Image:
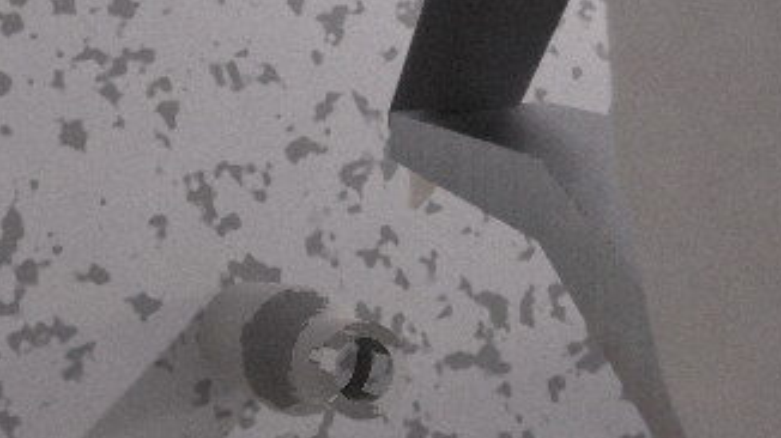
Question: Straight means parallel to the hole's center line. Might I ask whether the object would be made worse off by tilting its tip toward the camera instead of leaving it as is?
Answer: No
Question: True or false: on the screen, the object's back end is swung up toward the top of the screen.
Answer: True
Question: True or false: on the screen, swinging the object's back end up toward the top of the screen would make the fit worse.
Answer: True
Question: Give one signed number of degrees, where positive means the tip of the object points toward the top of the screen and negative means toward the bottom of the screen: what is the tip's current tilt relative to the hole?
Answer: -27
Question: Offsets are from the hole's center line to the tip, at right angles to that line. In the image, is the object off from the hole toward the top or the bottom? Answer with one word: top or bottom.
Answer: top
